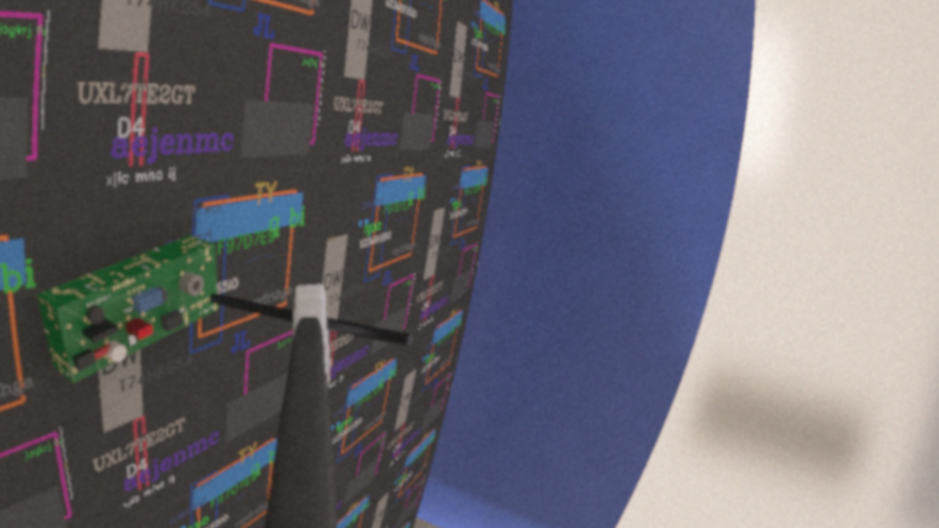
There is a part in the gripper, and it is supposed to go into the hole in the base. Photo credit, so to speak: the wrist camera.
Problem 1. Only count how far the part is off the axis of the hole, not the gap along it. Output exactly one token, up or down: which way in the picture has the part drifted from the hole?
down
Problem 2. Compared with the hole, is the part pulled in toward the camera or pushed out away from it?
Pulled in
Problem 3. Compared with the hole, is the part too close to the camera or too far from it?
Too close
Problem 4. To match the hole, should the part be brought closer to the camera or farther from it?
Farther
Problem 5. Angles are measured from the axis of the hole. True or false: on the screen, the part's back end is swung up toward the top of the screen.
True
